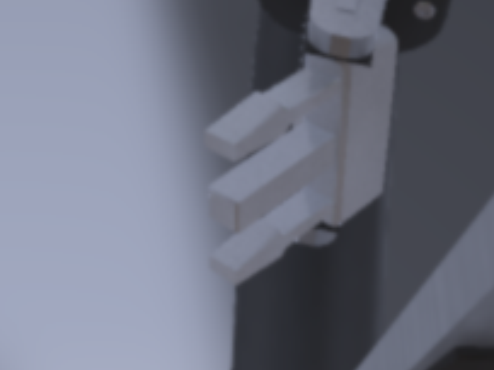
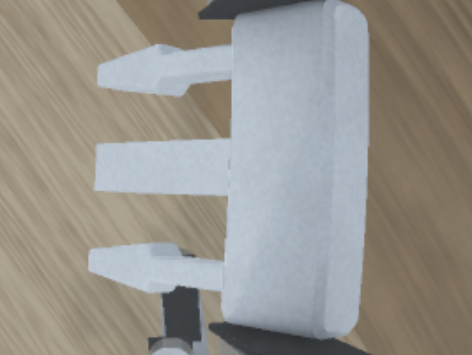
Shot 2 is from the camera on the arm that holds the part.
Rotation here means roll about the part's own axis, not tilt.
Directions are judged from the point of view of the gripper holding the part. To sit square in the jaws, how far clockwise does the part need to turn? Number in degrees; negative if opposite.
-5
